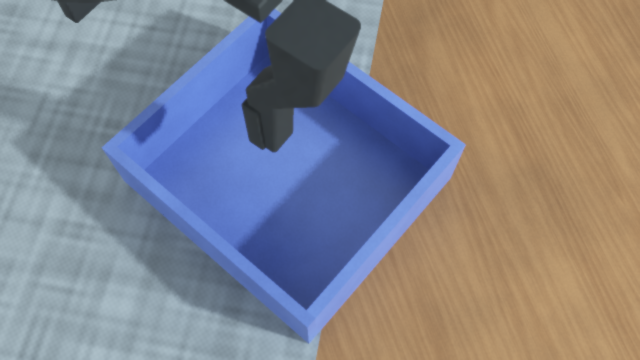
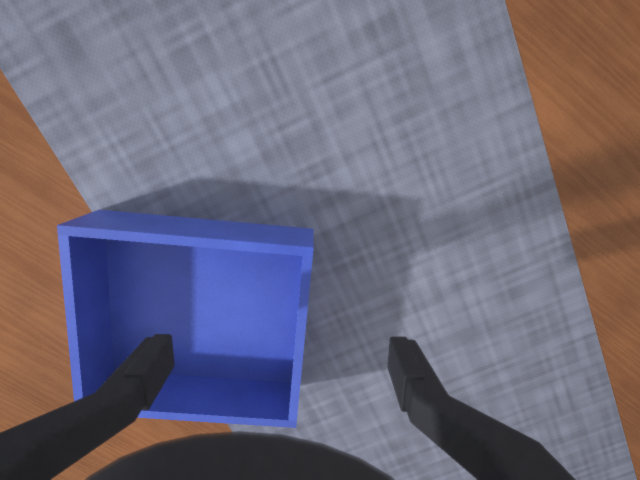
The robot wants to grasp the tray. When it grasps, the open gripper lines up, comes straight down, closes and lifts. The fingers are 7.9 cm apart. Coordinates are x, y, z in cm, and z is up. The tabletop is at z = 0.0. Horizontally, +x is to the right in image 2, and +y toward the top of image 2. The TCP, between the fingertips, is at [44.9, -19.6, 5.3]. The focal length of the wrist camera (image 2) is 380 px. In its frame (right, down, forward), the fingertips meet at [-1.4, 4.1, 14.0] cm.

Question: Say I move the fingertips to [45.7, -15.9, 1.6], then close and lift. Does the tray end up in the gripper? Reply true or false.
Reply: false

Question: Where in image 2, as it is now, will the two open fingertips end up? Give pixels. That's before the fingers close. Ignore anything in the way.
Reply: [213, 228] and [395, 231]

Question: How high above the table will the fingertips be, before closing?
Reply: 1.6 cm
